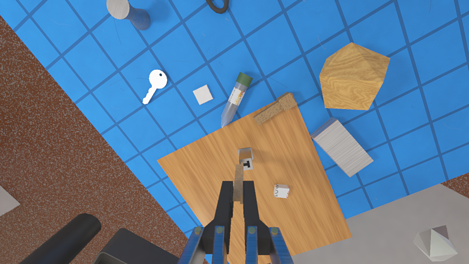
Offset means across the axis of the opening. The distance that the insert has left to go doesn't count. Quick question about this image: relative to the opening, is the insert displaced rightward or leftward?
It's displaced leftward.
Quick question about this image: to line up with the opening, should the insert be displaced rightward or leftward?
It should be displaced rightward.
